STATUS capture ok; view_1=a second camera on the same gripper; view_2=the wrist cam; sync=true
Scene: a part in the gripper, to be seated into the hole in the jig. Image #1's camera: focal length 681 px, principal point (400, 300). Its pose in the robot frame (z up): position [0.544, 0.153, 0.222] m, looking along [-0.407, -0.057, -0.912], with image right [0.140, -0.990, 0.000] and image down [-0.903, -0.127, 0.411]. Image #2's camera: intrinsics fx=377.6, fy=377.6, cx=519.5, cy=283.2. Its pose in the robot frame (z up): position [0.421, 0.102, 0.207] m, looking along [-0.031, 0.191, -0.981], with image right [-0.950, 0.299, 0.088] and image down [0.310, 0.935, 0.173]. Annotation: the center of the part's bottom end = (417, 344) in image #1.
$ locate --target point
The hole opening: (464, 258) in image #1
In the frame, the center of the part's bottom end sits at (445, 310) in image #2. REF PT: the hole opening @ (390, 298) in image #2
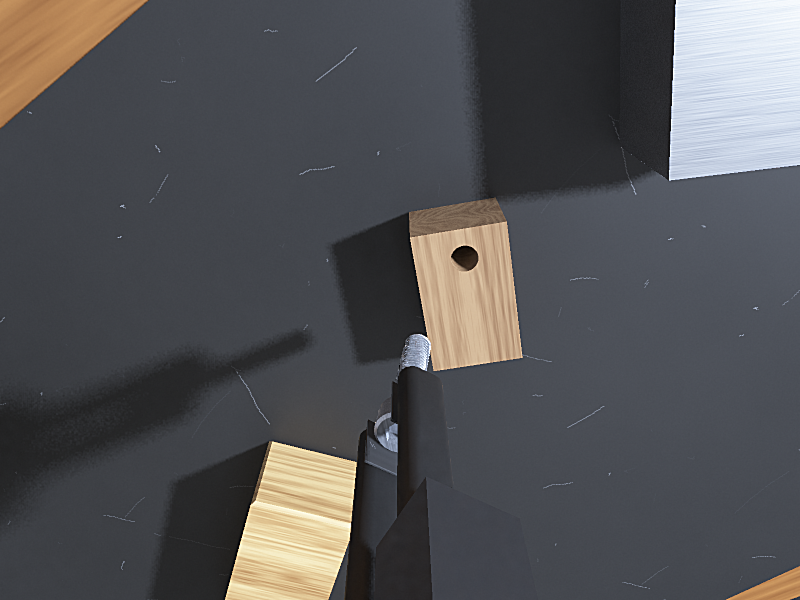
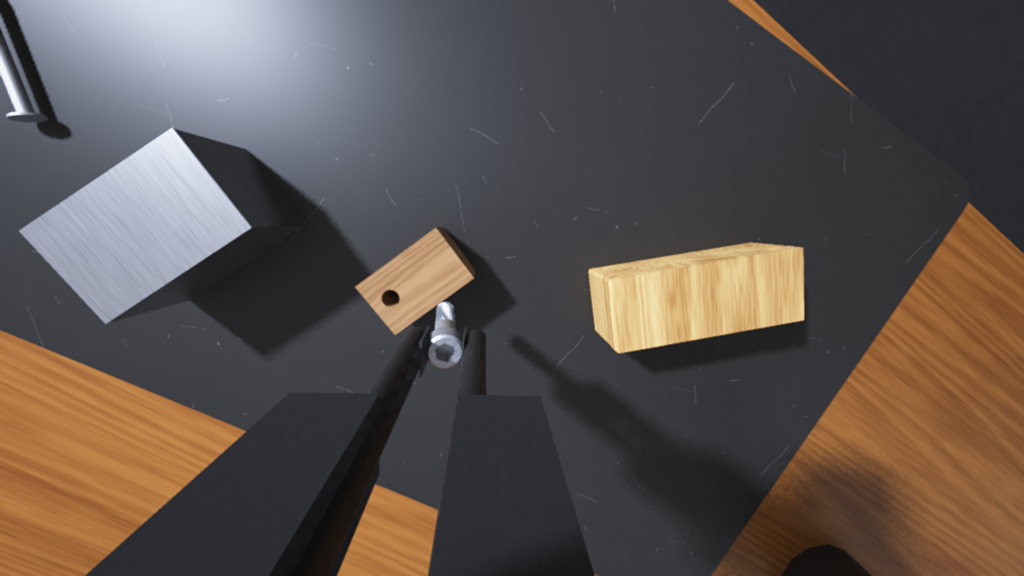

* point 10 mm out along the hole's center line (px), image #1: (467, 271)
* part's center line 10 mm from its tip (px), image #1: (414, 362)
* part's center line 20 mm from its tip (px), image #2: (445, 327)
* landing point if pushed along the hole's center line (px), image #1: (416, 326)
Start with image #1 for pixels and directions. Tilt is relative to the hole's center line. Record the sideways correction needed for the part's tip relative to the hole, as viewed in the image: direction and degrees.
Left, 8°
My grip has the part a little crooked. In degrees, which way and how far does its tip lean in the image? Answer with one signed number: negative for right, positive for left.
-8°
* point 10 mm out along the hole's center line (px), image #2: (384, 303)
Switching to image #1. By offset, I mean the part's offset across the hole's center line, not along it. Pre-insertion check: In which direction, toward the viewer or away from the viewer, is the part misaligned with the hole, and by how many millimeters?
Away from the viewer, 20.3 mm
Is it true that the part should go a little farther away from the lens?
No
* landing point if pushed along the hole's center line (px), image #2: (448, 303)
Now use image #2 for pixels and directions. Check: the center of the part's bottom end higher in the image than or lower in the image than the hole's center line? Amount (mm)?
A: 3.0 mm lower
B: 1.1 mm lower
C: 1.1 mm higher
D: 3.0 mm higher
A
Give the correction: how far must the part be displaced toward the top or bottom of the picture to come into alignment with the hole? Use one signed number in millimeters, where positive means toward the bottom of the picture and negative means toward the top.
-3.0 mm
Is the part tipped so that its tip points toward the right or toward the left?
Its tip points toward the left.
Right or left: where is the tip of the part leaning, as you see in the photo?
left
